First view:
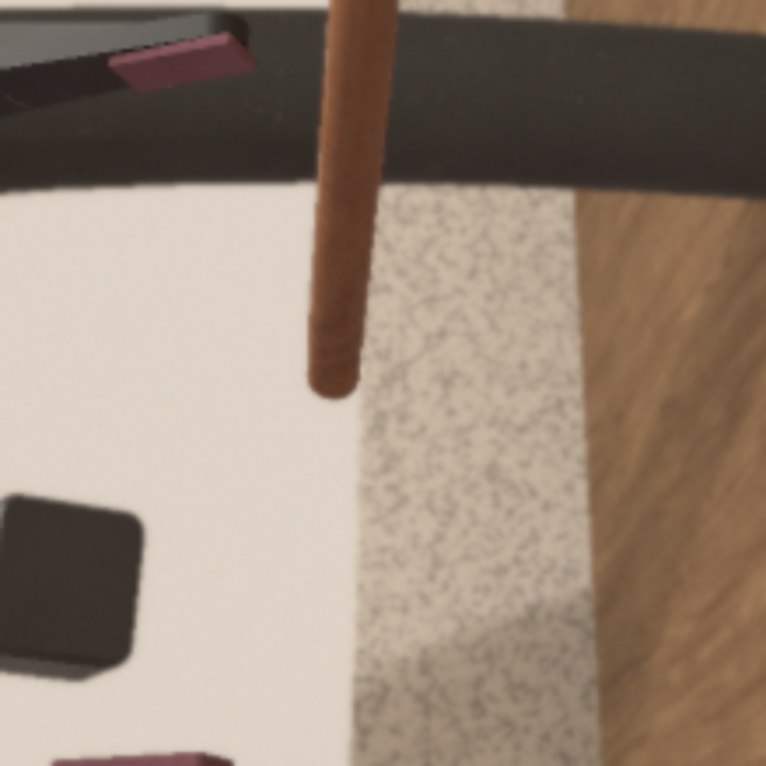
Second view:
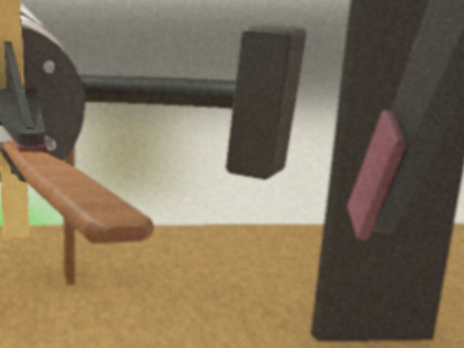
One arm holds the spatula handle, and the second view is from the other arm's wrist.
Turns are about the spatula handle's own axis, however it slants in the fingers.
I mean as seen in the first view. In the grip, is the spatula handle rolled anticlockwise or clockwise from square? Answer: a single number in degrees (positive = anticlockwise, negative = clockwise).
2
